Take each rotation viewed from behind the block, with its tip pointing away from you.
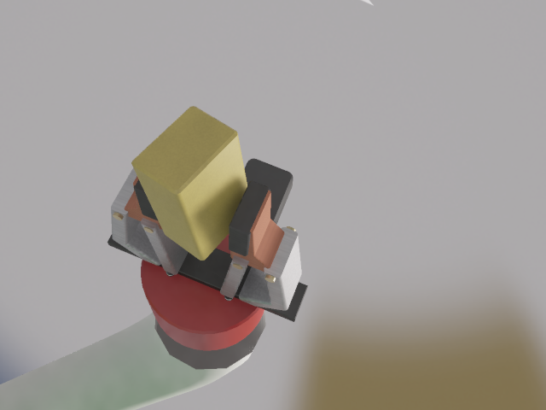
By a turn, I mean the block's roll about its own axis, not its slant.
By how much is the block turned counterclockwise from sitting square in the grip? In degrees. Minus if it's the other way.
17
